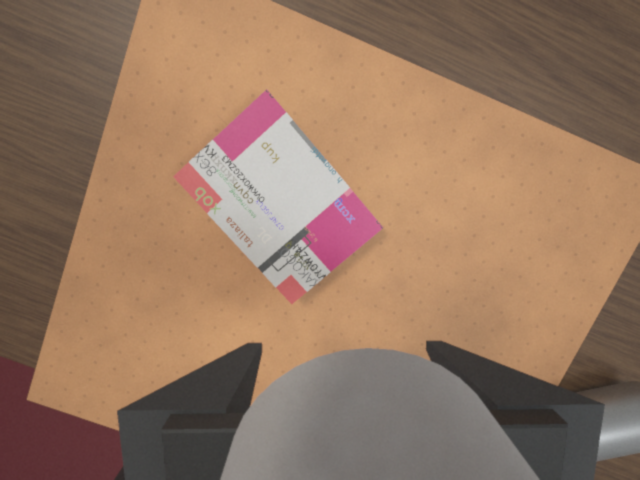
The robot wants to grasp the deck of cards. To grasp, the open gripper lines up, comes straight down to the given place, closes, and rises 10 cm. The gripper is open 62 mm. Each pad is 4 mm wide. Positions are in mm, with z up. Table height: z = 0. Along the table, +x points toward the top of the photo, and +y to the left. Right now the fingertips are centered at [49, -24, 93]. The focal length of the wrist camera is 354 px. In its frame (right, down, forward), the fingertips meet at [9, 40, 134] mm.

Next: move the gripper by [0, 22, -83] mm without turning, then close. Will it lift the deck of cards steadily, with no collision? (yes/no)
no

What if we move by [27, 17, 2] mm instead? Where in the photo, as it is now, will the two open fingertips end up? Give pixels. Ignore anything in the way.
[211, 280] and [384, 278]

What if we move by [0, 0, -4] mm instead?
[263, 342] and [423, 340]

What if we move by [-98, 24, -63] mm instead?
[242, 449] and [345, 448]
